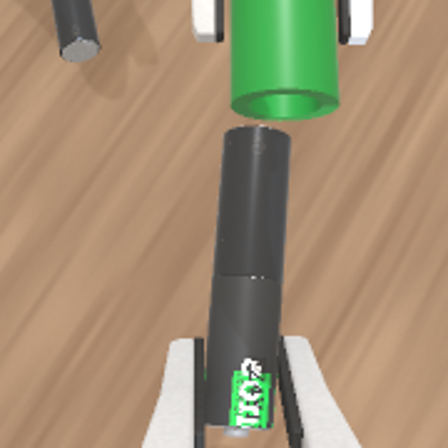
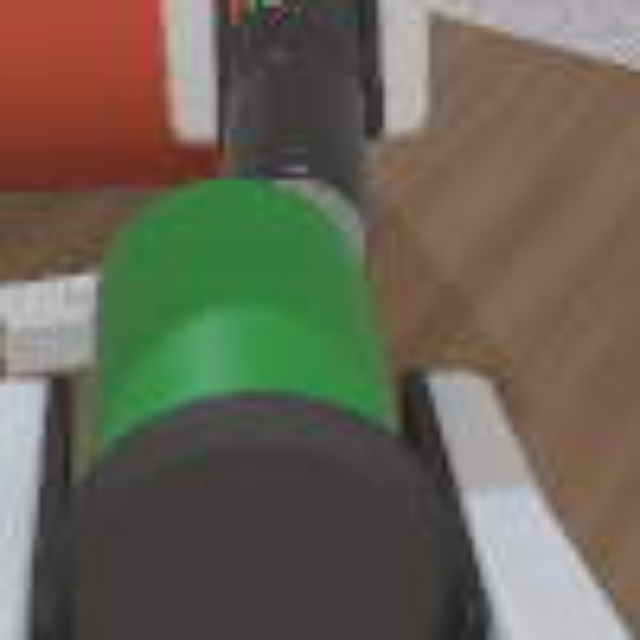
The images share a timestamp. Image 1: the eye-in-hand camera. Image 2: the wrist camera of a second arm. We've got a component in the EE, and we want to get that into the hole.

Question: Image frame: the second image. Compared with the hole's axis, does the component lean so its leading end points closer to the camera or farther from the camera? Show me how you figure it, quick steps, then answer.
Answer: Leading end at (294, 244)
30 mm back along its center line: (296, 80)
If it were straight, that would be at (268, 97)
The difference has a component of 13.8 px closer to the camera
At about 11.92 px/mm, that's 13.8 / 11.92 = 1.2 mm
Its tail end leans asin(1.2 / 30) = 2° that way, so its leading end points farther from the camera
Final answer: Farther
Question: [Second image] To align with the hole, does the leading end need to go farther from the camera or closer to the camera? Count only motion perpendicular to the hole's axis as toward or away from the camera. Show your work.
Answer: The second image: leading end at (294, 244), hole at (229, 303)
The first image: leading end at (257, 135), hole at (285, 105)
Let g be the gap along the axis, d the offset away from the second image's camera, and s the offset to the right in the second image
s ≈ 4.7 mm
In the second image it looks 3.4 mm out along the axis: 0.42 g - 0.91 d + 0.04 s = 3.4
In the first image it looks 4.5 mm out along the axis: 0.95 g + 0.29 d - 0.07 s = 4.5
Solving: g = 5.4 mm, d = -1.0 mm
Final answer: Farther
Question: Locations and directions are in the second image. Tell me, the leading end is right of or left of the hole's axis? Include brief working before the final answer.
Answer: Leading end at (294, 244), hole at (229, 303)
Gap along the axis ≈ 5.3 mm
Pushed straight in, it lands at (299, 276)
Its miss has a component of 73.3 px right
Scale that way ≈ 15.7 px/mm
Offset = 73.3 / 15.7 = 4.7 mm
Final answer: Right
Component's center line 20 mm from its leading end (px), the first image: (248, 264)
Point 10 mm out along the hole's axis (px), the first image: (286, 167)
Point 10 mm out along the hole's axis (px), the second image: (223, 242)
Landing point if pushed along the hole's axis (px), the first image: (257, 102)
